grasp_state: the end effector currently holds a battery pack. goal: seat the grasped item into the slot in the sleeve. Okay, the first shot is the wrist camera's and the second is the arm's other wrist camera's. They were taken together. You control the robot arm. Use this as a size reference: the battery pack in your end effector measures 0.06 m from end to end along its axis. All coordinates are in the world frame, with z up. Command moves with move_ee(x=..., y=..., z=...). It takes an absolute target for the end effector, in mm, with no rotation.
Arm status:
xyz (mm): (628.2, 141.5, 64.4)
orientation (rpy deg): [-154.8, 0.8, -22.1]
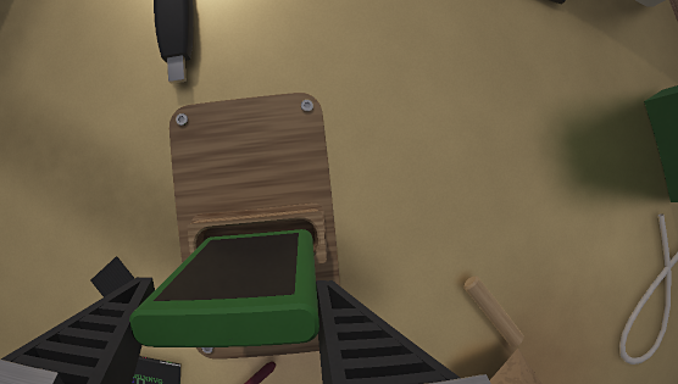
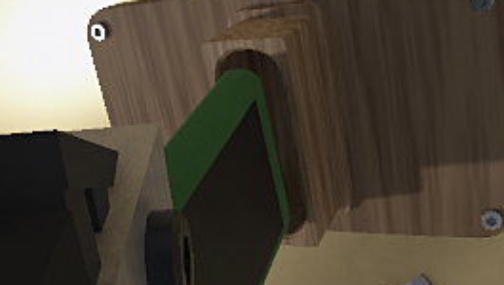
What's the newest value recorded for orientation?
[-154.8, 0.8, -22.1]
